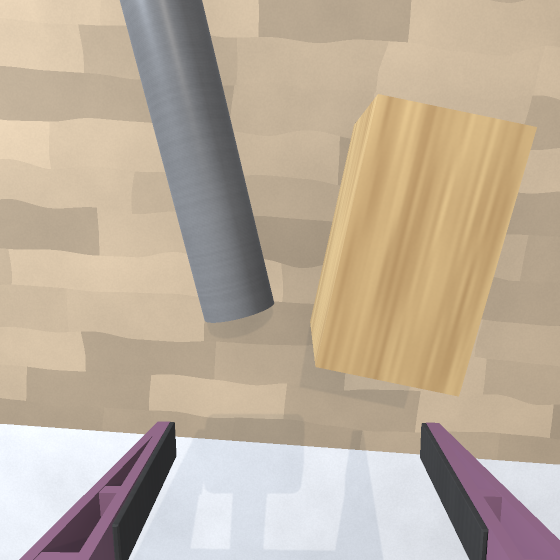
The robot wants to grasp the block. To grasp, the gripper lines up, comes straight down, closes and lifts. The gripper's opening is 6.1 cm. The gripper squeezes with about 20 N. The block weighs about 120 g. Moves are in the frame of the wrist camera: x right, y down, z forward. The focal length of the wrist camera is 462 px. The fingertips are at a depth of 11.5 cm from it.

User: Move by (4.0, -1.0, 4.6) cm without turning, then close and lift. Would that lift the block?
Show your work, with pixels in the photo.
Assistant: Open fingertips: (319, 366) and (495, 366)
Their height above the table: 3.4 cm
Way in: clear.
The fingers overlap it by 2.0 cm from their tips.
They meet a corner or a slope.
That's too steep for friction to hold.
Answer: No
